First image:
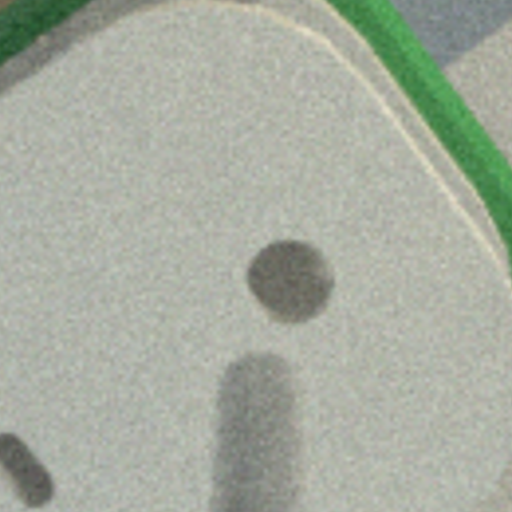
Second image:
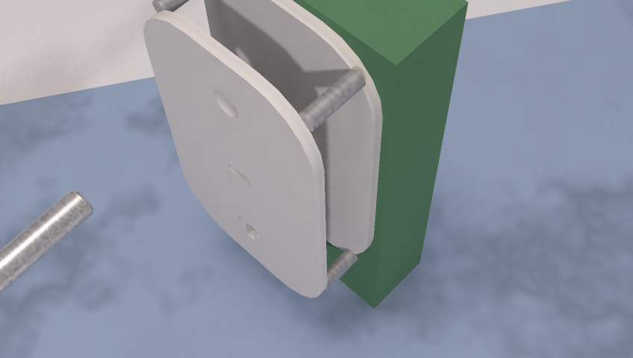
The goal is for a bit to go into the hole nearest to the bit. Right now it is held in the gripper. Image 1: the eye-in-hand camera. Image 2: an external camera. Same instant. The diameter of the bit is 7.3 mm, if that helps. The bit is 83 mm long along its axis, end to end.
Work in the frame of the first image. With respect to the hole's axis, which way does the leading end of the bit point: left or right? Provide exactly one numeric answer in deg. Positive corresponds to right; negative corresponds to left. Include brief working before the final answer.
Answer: Leading end at [261, 390]
20 mm back along its center line: [261, 489]
If it were straight, that would be at [258, 480]
The difference has a component of 3.1 px right
At about 13.48 px/mm, that's 3.1 / 13.48 = 0.2 mm
Its back end leans asin(0.2 / 20) = 1° that way, so its leading end points left
Answer: -1

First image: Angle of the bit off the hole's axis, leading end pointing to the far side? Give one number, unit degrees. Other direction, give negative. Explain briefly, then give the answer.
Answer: Leading end at [261, 390]
20 mm back along its center line: [261, 489]
If it were straight, that would be at [258, 480]
The difference has a component of 8.7 px to the far side
At about 12.75 px/mm, that's 8.7 / 12.75 = 0.7 mm
Its back end leans asin(0.7 / 20) = 2° that way, so its leading end points to the near side
Answer: -2

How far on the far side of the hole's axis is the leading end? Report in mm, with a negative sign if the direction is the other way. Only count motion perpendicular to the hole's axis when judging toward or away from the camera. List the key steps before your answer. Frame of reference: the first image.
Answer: The first image: leading end at [261, 390], hole at [290, 282]
The second image: leading end at [84, 200], hole at [225, 103]
Let g be the gap along the axis, d the offset away from the first image's camera, and s the offset to the right in the first image
s ≈ -2.3 mm
In the first image it looks 8.8 mm out along the axis: 0.29 g + 0.96 d + 0.01 s = 8.8
In the second image it looks 38.9 mm out along the axis: 0.94 g + 0.03 d - 0.34 s = 38.9
Solving: g = 40.6 mm, d = -3.1 mm
Answer: -3.1
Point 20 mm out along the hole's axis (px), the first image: [289, 347]
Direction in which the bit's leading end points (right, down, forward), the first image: [0.00, -0.23, 0.97]
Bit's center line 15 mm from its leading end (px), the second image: [32, 244]
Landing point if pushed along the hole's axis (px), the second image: [215, 95]
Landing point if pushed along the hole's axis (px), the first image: [266, 251]

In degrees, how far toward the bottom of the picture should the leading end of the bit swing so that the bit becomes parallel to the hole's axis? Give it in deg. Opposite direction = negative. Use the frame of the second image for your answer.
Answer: +2
